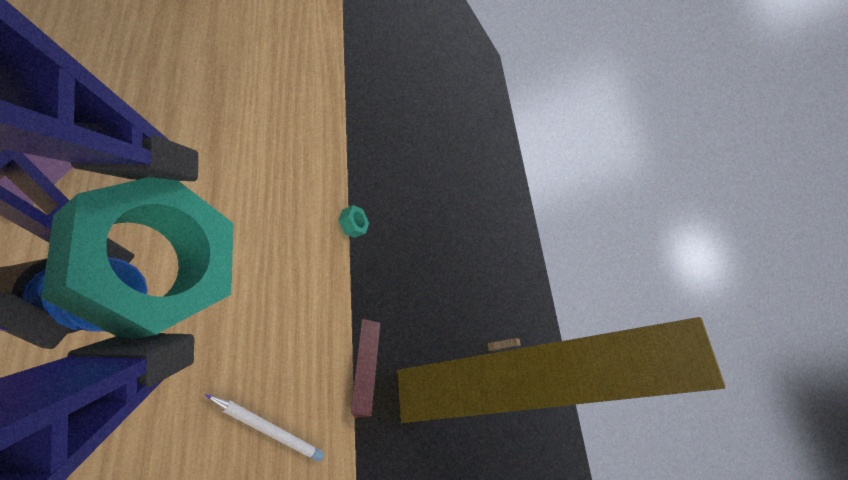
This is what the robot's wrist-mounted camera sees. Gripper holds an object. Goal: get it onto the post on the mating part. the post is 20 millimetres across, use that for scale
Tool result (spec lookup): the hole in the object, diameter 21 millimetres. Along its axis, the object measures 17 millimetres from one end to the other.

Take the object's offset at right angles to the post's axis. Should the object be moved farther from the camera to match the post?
No

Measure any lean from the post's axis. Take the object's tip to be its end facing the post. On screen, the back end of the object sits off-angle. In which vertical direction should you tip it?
Down

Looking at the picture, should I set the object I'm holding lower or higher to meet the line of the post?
lower

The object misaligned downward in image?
No

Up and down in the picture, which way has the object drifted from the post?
Up
